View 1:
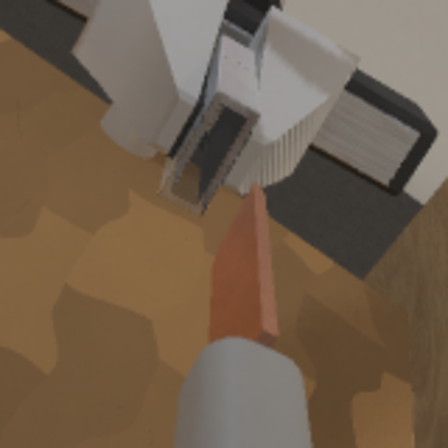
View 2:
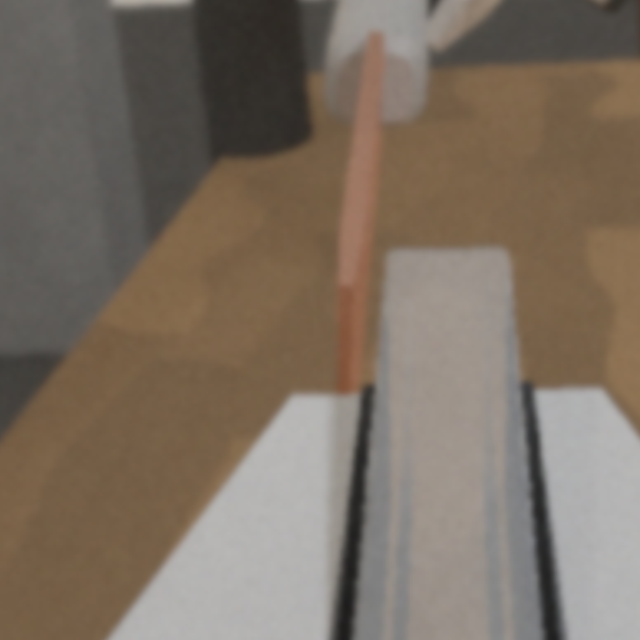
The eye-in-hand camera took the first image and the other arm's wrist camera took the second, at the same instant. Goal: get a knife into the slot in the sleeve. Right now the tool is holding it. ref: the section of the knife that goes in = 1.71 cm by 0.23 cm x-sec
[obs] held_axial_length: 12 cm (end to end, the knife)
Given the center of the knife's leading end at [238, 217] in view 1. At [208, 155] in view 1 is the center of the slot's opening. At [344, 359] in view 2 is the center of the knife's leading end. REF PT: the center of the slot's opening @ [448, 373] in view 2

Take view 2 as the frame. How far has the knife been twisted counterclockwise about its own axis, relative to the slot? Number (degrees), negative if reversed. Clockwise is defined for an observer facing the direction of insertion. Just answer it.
3
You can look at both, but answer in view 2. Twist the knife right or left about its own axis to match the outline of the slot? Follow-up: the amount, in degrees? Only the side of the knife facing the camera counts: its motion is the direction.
3 deg left
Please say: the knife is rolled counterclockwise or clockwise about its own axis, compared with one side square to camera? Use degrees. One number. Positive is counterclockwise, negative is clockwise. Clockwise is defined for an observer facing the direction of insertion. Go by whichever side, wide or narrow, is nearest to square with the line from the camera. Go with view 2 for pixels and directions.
-4
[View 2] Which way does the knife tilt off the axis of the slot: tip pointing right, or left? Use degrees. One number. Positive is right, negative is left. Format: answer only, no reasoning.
1
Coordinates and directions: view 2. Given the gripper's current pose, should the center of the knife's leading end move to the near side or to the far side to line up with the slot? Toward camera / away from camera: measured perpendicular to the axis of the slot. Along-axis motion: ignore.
Near side
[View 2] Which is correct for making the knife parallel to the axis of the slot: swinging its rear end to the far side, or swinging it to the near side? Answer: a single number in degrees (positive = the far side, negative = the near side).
-1
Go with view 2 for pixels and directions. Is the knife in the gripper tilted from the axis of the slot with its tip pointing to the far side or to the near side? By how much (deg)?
1 deg to the near side
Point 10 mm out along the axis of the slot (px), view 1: [207, 170]
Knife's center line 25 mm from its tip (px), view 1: [238, 268]
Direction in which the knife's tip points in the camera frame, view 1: [-0.07, -0.35, 0.93]
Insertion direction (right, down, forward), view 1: [-0.07, -0.34, 0.94]
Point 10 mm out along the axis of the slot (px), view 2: [448, 304]
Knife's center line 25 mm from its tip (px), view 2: [359, 223]
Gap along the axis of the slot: 9.5 mm
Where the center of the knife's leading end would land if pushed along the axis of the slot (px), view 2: [335, 429]
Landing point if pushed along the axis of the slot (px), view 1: [238, 201]
